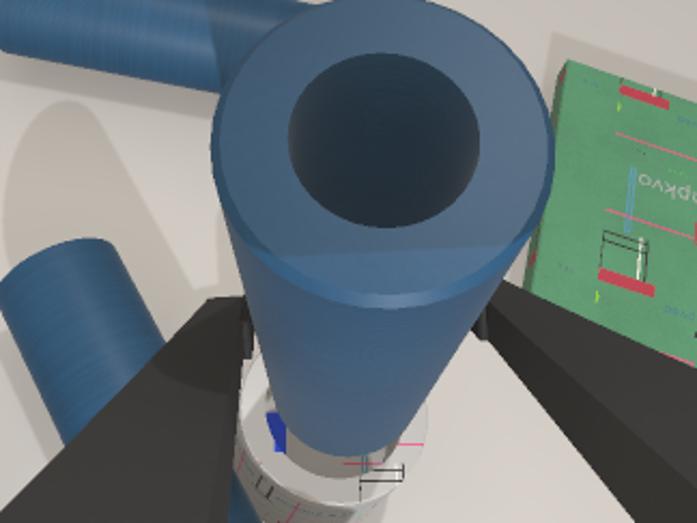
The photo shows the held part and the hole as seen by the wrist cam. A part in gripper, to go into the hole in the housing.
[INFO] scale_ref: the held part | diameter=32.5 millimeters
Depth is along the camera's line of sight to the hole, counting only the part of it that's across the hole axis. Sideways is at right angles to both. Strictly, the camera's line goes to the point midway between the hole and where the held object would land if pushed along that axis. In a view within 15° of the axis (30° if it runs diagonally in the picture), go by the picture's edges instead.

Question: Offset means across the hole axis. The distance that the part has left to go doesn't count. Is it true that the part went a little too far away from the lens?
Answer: No
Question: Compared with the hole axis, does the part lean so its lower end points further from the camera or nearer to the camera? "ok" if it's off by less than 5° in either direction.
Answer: Further
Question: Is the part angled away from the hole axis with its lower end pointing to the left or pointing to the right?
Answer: Right
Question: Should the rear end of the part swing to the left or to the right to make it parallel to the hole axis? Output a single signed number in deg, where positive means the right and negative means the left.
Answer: 4
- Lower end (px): [346, 380]
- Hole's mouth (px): [335, 408]
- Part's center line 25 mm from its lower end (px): [350, 354]
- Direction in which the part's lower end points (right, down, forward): [-0.02, 0.30, 0.95]
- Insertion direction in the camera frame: [-0.20, 0.45, 0.87]
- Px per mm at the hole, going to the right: 4.3
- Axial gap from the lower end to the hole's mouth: 20 mm
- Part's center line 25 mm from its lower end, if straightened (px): [373, 333]
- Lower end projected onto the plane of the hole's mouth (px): [329, 410]
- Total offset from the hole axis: 2 mm
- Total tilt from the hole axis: 14°
